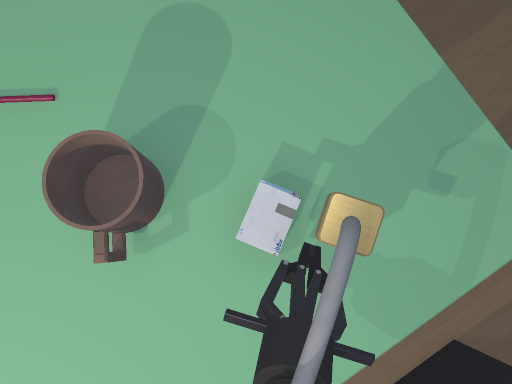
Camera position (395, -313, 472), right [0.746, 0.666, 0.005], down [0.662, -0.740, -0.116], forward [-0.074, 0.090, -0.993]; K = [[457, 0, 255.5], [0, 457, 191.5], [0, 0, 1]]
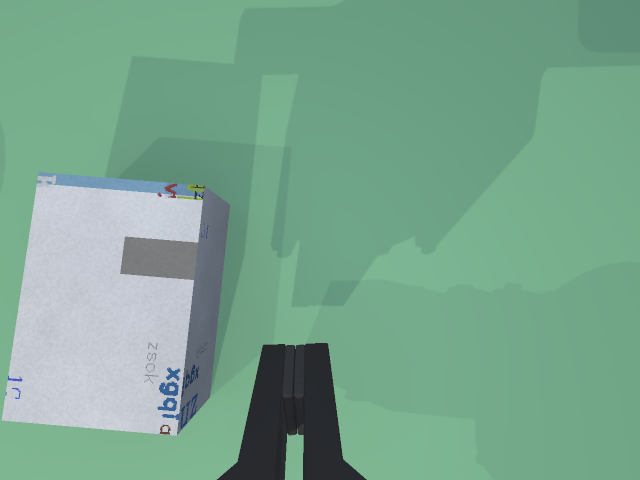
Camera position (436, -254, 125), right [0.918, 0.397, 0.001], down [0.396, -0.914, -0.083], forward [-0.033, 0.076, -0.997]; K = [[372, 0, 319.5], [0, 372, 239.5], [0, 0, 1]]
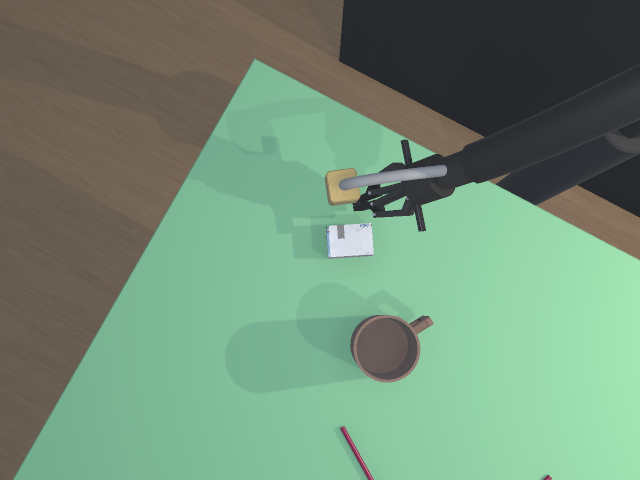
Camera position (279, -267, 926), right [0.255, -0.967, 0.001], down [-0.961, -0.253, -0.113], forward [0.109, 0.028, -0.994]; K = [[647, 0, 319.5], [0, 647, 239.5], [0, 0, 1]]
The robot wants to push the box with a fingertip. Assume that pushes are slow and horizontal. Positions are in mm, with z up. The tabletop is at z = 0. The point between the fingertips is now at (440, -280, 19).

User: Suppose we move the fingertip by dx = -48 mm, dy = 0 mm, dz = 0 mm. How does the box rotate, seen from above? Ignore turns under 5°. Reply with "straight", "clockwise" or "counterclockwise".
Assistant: straight

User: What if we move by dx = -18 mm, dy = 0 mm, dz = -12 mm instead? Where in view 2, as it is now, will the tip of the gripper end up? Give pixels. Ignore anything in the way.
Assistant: (246, 331)

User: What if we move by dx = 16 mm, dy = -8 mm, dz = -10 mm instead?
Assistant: (338, 402)
